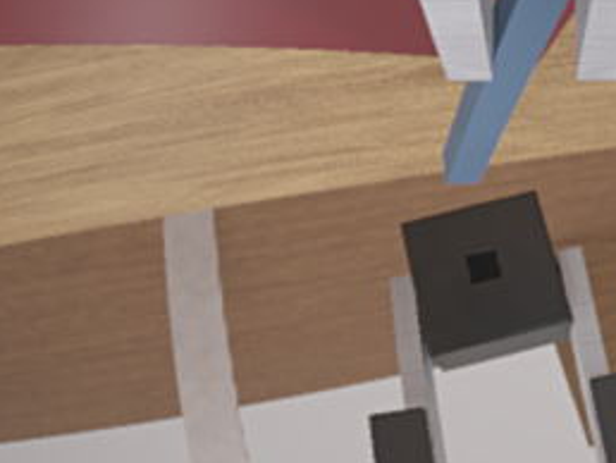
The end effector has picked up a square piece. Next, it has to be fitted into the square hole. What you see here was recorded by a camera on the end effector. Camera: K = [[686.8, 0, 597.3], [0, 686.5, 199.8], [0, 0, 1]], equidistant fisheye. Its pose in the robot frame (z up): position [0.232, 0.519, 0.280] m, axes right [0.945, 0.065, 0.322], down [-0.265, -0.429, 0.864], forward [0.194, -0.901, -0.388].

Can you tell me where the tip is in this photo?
(460, 168)
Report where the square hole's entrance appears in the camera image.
(483, 265)
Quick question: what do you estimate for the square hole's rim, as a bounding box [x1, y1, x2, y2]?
[464, 248, 501, 284]
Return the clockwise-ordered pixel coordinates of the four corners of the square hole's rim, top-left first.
(464, 255), (494, 248), (501, 276), (472, 284)
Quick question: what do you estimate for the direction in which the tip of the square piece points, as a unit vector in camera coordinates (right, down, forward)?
[-0.35, 0.41, 0.84]
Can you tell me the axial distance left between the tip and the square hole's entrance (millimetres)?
49
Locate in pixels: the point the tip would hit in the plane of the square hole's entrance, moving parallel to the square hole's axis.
(476, 236)
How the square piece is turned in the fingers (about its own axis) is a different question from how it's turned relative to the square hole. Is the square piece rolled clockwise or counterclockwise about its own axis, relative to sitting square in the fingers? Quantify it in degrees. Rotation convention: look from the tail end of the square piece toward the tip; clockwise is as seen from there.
10° counterclockwise
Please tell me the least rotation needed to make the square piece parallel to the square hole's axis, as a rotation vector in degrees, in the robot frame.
[-1, -1, 16]
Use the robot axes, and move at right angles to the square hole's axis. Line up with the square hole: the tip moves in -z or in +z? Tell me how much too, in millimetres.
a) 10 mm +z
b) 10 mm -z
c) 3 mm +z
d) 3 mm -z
a
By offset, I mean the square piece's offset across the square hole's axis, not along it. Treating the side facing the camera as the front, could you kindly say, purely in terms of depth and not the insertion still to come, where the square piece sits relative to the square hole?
Behind it
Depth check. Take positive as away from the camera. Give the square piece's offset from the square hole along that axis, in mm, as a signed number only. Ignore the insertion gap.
+10
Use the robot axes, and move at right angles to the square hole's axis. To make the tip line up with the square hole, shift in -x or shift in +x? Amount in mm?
1 mm -x
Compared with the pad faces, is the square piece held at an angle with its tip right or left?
left
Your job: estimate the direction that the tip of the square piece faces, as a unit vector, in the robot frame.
[-0.28, -0.96, -0.08]
